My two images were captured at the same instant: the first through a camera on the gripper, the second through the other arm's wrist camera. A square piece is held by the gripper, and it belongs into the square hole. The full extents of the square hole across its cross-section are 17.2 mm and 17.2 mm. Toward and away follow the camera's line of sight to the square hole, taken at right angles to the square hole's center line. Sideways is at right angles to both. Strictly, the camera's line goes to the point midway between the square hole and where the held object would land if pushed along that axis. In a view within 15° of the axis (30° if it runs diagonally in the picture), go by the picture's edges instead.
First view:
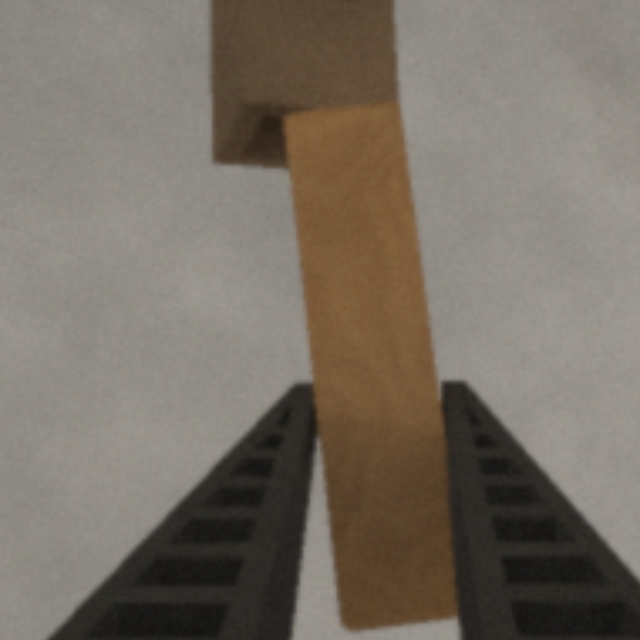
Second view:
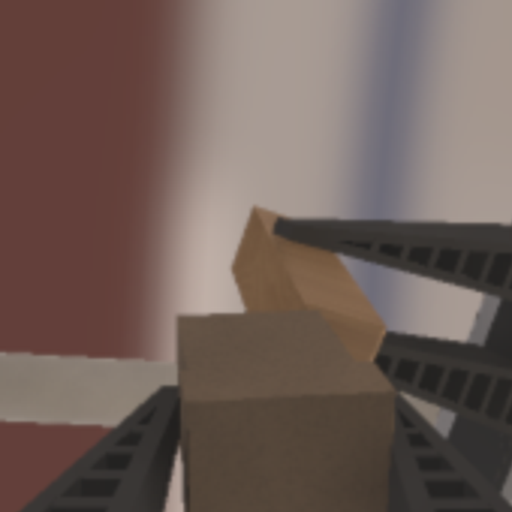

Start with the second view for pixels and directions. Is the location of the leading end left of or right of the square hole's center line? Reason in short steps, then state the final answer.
Leading end at [330, 357], square hole at [247, 379]
Gap along the axis ≈ 4.2 mm
Pushed straight in, it lands at [335, 365]
Its miss has a component of 84.4 px right
Scale that way ≈ 5.6 px/mm
Offset = 84.4 / 5.6 = 15.1 mm
So: Right

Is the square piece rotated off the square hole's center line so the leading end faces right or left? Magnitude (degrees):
Left, 2°

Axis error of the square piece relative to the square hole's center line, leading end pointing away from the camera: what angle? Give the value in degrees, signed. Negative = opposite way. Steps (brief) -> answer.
Leading end at [330, 357]
50 mm back along its center line: [287, 274]
If it were straight, that would be at [286, 290]
The difference has a component of 13.5 px closer to the camera
At about 4.21 px/mm, that's 13.5 / 4.21 = 3.2 mm
Its tail end leans asin(3.2 / 50) = 4° that way, so its leading end points farther from the camera
So: 4

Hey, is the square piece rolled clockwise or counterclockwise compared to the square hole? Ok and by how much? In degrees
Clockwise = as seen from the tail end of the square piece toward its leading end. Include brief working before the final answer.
Across its leading end, its midline runs from [316, 392] to [345, 322]
Matched to the square hole, that would run from [329, 393] to [332, 321]
So it's rolled about 19° counterclockwise
So: Counterclockwise, 19°
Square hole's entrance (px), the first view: [302, 141]
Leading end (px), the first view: [343, 127]
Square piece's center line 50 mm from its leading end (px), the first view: [384, 456]
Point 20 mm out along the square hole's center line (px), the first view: [307, 258]
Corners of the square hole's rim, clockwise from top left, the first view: [263, 114], [369, 125], [338, 165], [240, 157]
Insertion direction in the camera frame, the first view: [-0.06, -0.97, 0.24]
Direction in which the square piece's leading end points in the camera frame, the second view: [0.17, 0.38, -0.91]
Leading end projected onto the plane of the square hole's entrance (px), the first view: [342, 101]
